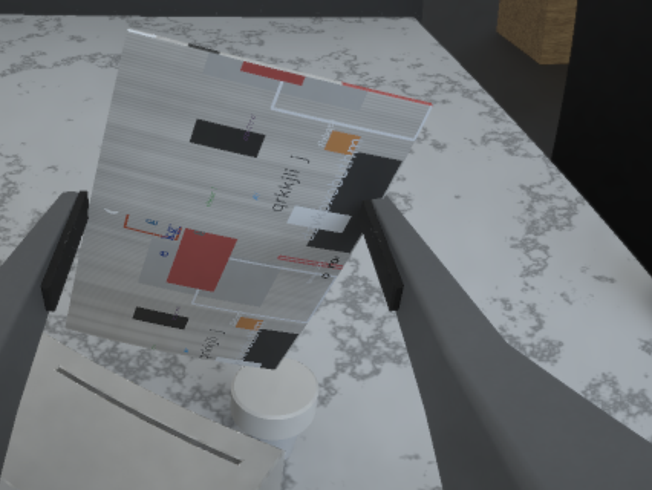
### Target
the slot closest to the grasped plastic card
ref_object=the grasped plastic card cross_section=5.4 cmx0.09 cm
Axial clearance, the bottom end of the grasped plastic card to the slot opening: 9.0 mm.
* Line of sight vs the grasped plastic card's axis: 33.9°
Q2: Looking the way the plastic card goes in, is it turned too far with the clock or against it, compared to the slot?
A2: Against it
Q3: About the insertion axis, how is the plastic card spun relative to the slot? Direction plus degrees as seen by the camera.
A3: CCW 30.3°
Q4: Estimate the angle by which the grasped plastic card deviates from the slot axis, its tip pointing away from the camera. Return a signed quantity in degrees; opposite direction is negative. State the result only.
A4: 12.9
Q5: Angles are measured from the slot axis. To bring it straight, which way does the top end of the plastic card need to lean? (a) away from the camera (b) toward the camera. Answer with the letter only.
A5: a
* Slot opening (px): (140, 414)
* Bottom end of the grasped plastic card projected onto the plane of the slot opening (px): (173, 374)
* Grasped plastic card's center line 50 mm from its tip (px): (228, 221)
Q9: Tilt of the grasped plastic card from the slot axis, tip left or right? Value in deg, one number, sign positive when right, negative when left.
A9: -13.9
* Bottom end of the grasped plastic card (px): (172, 352)
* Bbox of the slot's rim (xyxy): [58, 367, 238, 462]
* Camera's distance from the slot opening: 15.6 cm
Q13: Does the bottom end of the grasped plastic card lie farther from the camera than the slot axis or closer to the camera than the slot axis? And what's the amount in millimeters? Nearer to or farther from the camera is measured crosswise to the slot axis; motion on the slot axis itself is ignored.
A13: Farther, 12.9 mm
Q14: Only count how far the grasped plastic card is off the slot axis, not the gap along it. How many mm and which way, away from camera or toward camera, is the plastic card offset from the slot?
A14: 12.9 mm away from the camera.
